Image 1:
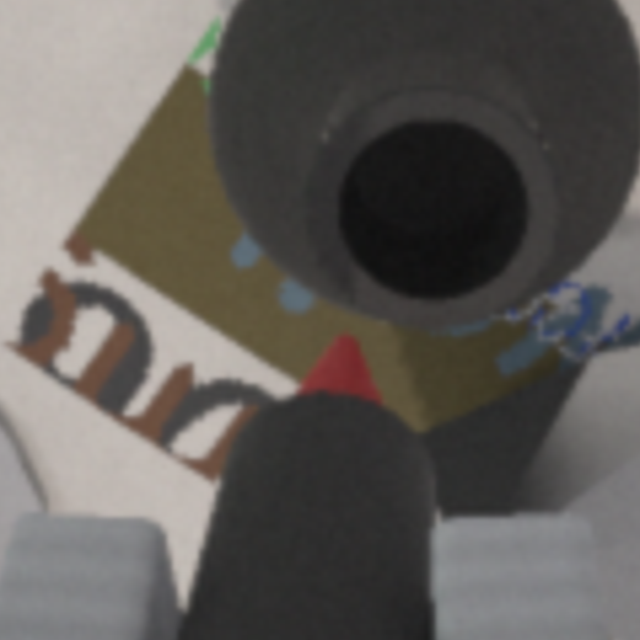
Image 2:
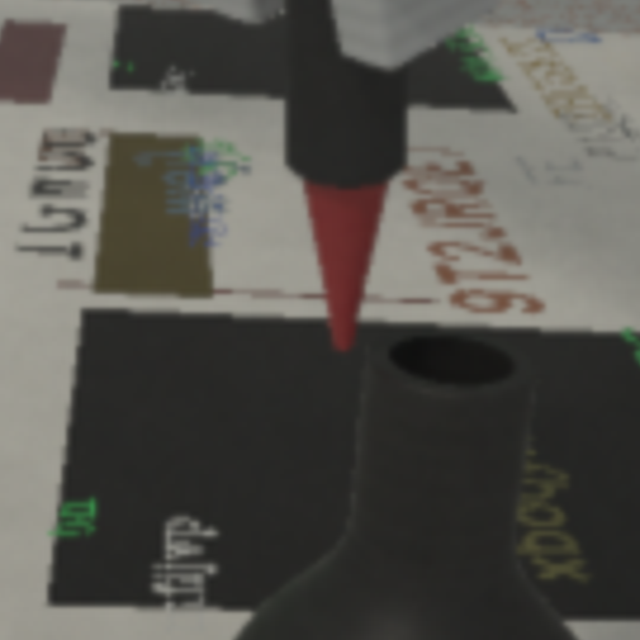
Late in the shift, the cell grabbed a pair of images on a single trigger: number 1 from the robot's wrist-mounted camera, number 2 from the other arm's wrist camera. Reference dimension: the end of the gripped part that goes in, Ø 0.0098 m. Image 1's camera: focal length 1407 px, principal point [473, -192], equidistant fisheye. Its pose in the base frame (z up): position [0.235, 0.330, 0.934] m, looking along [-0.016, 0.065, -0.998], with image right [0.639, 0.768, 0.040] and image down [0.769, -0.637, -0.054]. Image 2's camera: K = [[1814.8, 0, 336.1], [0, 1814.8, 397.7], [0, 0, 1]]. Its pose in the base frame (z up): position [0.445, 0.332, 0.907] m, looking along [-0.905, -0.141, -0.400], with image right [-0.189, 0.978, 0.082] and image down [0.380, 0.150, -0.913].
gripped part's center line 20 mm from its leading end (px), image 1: [330, 469]
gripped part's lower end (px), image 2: [343, 345]
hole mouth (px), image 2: [451, 359]

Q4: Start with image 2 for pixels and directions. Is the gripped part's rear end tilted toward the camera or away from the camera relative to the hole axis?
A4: toward

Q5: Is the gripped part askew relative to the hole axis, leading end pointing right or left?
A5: right
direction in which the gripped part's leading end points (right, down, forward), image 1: [-0.04, -0.03, 1.00]
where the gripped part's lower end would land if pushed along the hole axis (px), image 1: [346, 340]
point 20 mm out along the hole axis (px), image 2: [471, 190]
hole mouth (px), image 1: [433, 211]
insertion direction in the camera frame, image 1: [-0.04, 0.05, 1.00]
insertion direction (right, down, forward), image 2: [-0.08, 0.91, 0.40]
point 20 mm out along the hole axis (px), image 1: [437, 284]

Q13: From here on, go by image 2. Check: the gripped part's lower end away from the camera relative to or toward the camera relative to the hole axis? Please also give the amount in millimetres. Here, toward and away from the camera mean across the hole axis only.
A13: toward, 2 mm
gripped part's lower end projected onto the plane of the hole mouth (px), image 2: [342, 356]
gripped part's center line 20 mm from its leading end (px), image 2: [345, 176]
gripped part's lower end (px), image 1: [345, 345]
